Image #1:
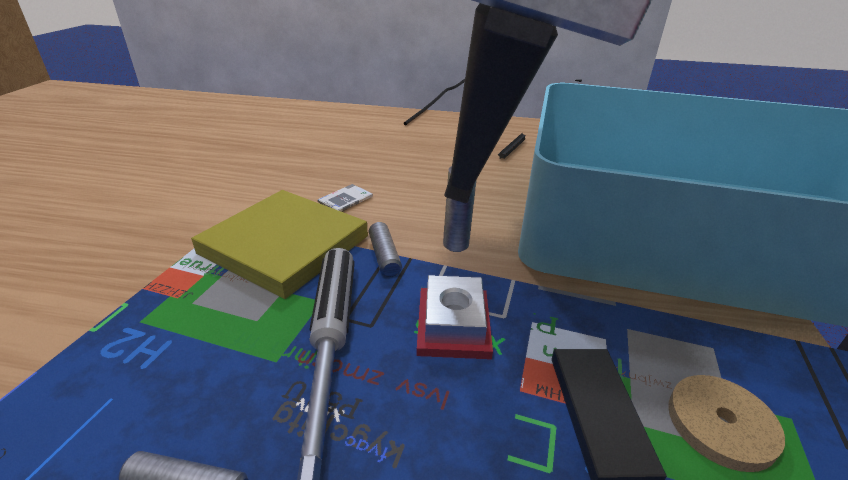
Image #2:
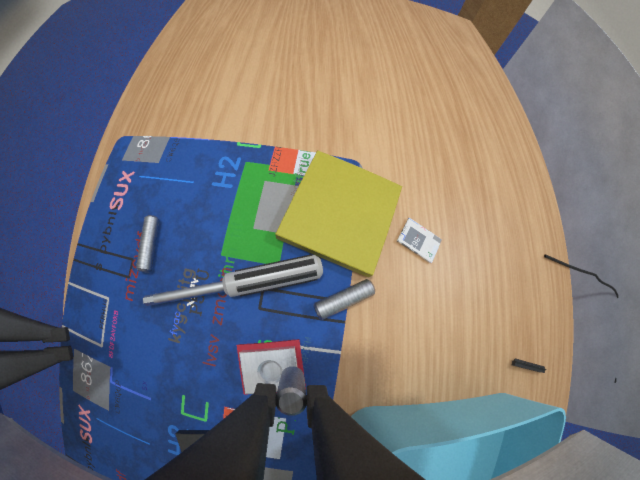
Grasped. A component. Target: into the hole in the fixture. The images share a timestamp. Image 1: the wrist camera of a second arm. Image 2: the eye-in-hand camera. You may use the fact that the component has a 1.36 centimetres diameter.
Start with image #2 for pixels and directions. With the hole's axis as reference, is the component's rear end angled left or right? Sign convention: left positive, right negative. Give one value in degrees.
1
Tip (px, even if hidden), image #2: (292, 376)
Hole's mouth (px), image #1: (455, 298)
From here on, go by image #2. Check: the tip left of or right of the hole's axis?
Right
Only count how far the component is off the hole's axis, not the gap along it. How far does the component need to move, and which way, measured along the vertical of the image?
3.0 mm toward the bottom
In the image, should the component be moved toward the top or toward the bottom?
Bottom
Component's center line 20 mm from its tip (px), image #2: (291, 386)
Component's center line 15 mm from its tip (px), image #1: (458, 222)
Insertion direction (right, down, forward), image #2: [-0.09, 0.25, 0.96]
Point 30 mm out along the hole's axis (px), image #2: (265, 383)
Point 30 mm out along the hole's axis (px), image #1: (459, 251)
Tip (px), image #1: (455, 246)
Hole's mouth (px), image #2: (270, 372)
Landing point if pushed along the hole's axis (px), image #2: (292, 368)
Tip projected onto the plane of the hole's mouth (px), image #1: (453, 279)
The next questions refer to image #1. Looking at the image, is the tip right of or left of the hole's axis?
Left
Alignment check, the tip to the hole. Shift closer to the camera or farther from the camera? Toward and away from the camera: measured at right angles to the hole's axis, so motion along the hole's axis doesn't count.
Closer
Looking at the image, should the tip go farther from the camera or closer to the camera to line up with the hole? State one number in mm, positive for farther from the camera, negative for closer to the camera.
-15.3
